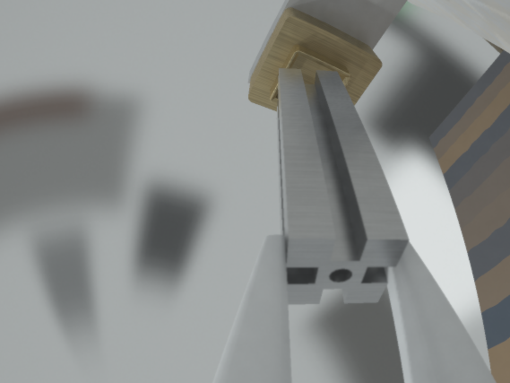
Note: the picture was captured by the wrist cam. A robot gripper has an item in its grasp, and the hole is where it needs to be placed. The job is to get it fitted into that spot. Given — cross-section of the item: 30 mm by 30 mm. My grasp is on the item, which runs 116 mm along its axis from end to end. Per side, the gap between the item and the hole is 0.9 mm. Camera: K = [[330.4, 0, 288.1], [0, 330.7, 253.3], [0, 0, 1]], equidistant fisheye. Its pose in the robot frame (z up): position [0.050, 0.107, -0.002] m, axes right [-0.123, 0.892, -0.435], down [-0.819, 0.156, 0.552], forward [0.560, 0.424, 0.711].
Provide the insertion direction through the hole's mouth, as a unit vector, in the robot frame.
[1.00, 0.09, 0.00]
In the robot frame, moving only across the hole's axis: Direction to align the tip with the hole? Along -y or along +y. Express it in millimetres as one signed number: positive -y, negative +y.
-7.3
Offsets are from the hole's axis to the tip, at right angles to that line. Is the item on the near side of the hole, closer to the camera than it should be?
Yes
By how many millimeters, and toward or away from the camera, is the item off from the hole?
7.8 mm toward the camera.
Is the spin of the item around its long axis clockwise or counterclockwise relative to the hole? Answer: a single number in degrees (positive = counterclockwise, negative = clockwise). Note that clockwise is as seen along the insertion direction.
23
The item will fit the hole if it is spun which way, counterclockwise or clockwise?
clockwise
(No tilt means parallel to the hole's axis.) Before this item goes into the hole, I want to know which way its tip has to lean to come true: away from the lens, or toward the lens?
Toward the lens
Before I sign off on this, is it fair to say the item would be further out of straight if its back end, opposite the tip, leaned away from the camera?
No
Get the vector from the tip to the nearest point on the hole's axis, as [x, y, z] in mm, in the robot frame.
[-0.7, 7.3, 4.2]
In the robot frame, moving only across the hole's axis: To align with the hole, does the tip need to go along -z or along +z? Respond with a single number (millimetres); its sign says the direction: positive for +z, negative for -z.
4.2
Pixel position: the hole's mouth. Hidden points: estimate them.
(310, 88)
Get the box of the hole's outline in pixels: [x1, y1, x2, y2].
[275, 56, 346, 117]
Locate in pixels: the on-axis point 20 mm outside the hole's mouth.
(313, 102)
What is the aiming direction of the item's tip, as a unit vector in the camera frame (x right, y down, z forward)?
[-0.04, -0.78, 0.63]
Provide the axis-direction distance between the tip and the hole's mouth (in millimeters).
24.4 mm
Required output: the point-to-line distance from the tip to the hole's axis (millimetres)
8.5 mm
